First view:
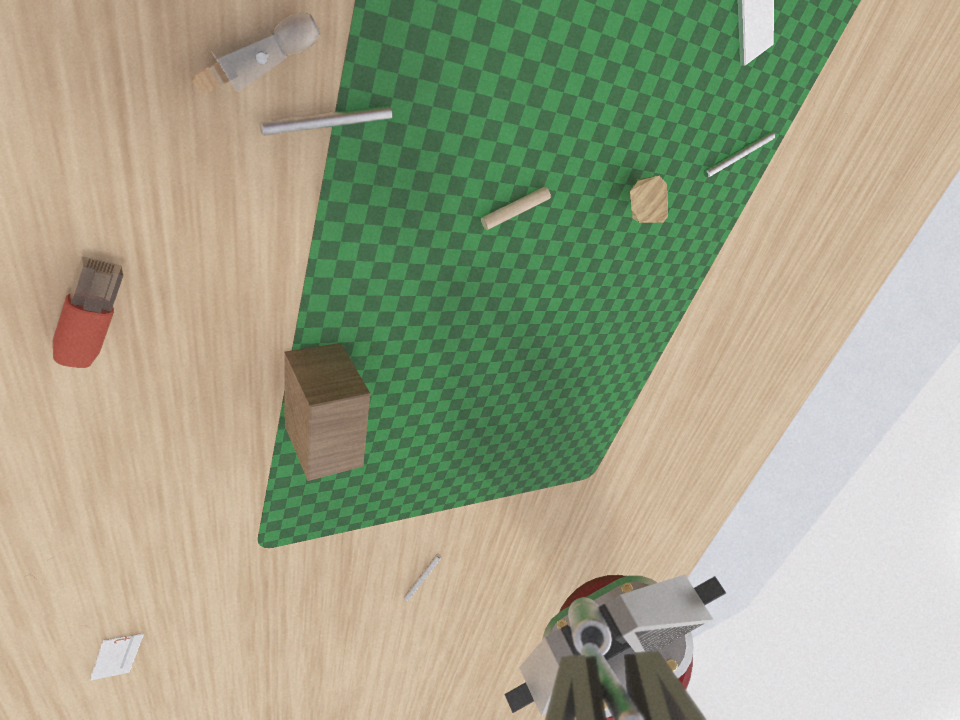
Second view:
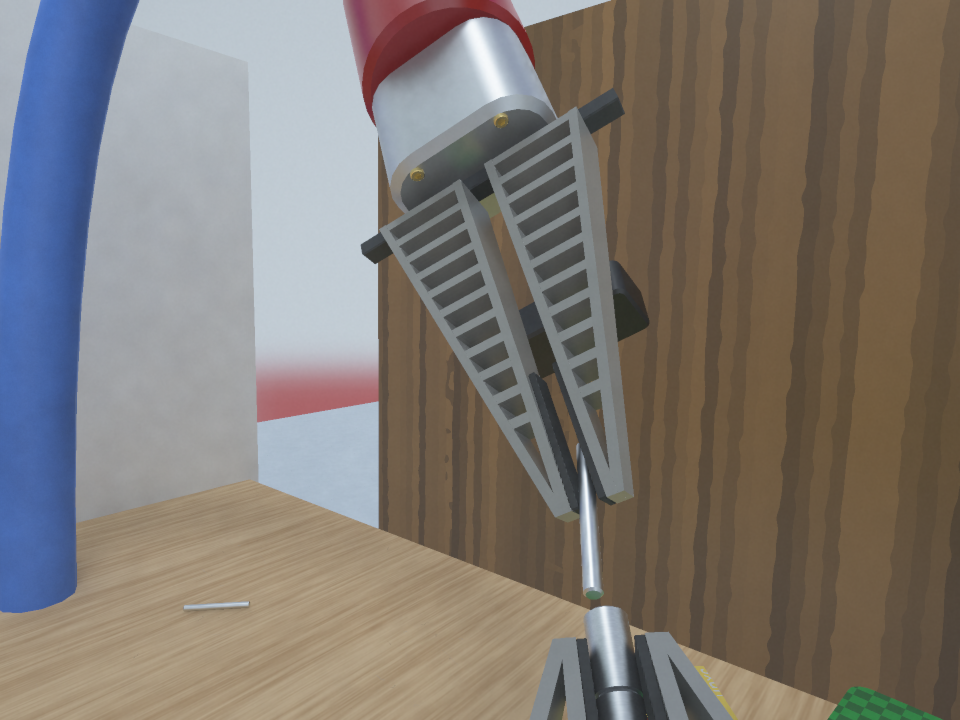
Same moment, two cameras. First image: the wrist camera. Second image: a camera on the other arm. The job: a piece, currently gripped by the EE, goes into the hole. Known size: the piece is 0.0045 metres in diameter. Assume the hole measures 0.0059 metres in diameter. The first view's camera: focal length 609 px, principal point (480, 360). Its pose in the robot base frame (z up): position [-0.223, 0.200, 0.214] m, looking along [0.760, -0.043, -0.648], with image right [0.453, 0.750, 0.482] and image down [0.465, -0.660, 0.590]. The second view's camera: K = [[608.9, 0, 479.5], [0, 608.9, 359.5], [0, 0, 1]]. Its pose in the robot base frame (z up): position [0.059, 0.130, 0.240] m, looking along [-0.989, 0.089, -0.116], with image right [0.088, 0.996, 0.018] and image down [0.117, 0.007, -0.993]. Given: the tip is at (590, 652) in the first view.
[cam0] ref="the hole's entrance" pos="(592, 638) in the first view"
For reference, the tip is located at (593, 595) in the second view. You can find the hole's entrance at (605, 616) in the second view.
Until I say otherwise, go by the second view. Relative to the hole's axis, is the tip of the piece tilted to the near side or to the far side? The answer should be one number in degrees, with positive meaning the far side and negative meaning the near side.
-1
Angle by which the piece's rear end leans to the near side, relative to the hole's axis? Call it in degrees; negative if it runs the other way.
-1
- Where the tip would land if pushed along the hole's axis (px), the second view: (596, 614)
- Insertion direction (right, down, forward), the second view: [-0.01, 0.61, -0.80]
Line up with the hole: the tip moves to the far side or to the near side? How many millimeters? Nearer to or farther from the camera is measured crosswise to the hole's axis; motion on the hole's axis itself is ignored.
Far side, 1 mm
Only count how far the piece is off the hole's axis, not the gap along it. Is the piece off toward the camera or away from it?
toward
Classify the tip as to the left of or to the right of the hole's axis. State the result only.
Left
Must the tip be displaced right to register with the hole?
Yes
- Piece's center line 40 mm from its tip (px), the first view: (624, 712)
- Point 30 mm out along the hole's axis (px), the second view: (587, 505)
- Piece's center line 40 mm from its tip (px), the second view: (585, 462)
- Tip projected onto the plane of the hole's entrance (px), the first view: (588, 646)
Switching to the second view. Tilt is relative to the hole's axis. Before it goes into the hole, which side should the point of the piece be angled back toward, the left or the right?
It should be angled back toward the right.
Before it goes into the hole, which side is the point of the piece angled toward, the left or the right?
It's angled toward the left.
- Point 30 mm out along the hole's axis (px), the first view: (606, 683)
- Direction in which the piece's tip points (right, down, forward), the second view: [-0.09, 0.60, -0.80]
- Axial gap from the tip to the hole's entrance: 5 mm
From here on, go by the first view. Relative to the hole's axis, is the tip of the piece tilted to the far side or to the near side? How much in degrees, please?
Far side, 2 degrees
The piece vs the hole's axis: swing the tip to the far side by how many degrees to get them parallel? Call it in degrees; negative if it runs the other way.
-2
